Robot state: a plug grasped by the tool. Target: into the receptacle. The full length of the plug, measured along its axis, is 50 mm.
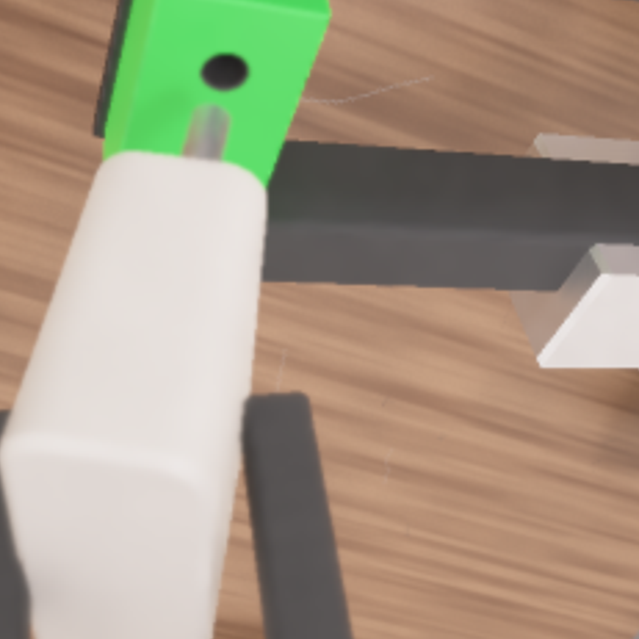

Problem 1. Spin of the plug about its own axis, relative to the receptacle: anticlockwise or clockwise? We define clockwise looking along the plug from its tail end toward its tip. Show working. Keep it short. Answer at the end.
Across its tip, its midline runs from (191, 180) to (227, 184)
Matched to the receptacle, that would run from (191, 177) to (227, 187)
So it's rolled about 12° anticlockwise
Answer: Anticlockwise
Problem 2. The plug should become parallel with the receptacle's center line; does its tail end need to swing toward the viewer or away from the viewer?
Away
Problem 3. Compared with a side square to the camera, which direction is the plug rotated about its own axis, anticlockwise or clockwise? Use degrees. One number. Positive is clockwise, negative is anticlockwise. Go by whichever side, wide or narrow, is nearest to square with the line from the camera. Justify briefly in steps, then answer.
Across its tip, its midline runs from (191, 180) to (227, 184)
Square to the camera, that would run from (191, 178) to (227, 186)
So it's rolled about 8° anticlockwise
Answer: -8
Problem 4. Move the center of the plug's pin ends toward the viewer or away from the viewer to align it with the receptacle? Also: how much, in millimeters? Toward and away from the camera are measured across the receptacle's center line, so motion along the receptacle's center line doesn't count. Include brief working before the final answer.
Tip at (209, 182), receptacle at (205, 134)
Gap along the axis ≈ 8.2 mm
Pushed straight in, it lands at (206, 134)
Its miss has a component of 0.5 px toward the viewer
Scale that way ≈ 6.32 px/mm
Offset = 0.5 / 6.32 = 0.1 mm
Answer: Away, 0.1 mm
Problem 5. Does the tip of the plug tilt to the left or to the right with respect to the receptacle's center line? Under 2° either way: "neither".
Right
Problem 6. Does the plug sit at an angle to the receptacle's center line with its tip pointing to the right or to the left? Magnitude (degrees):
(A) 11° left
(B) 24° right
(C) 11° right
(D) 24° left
C
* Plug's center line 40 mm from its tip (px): (136, 488)
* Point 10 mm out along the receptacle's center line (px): (209, 194)
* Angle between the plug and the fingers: 15°
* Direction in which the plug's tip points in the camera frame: [0.17, -0.69, 0.70]
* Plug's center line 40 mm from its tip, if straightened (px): (229, 503)
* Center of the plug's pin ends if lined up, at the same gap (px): (208, 183)
